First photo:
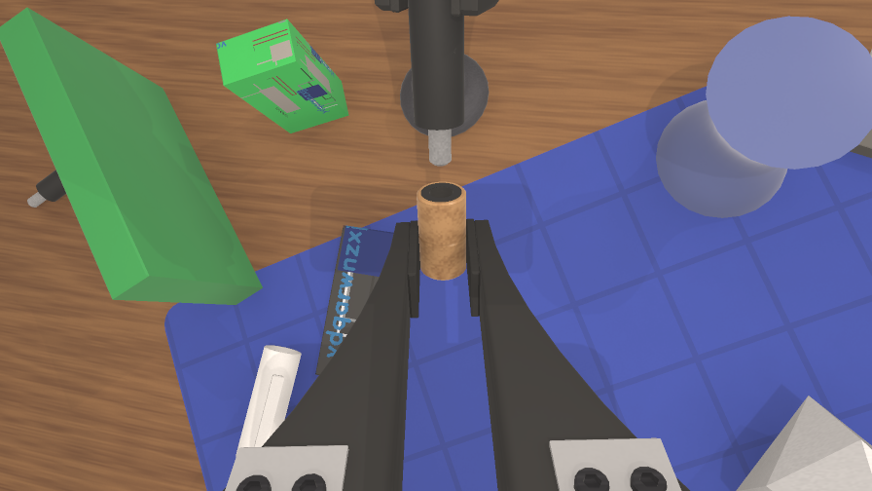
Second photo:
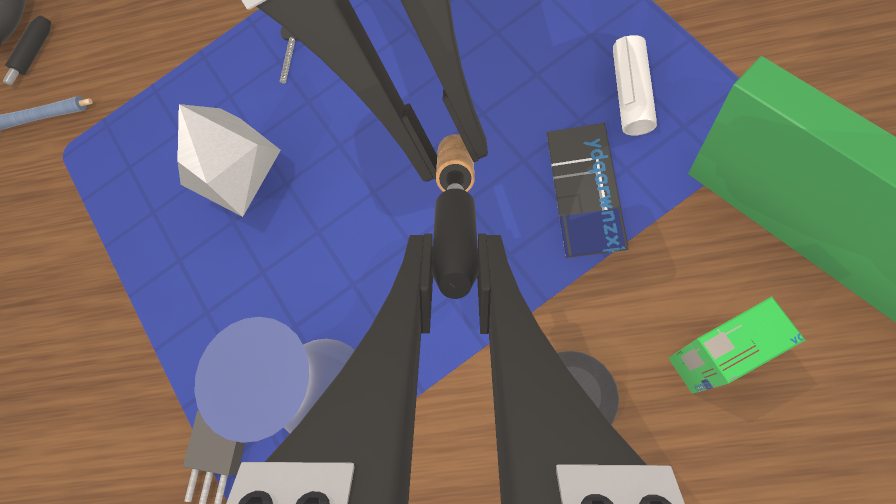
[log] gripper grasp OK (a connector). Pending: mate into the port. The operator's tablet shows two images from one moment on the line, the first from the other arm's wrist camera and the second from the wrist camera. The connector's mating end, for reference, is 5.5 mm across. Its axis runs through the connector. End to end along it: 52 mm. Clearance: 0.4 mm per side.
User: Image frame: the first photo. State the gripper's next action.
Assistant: It's lined up and straight, so slide it straight in.
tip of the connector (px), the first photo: (440, 162)
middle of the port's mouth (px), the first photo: (441, 192)
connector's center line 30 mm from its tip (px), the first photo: (437, 38)
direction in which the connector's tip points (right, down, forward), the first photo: [0.03, 0.84, 0.54]
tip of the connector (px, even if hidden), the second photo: (455, 190)
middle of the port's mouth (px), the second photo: (455, 178)
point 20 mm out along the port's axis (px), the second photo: (455, 207)
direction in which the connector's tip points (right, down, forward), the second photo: [0.02, -0.53, 0.85]
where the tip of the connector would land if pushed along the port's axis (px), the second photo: (455, 178)
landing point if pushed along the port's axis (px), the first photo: (441, 192)
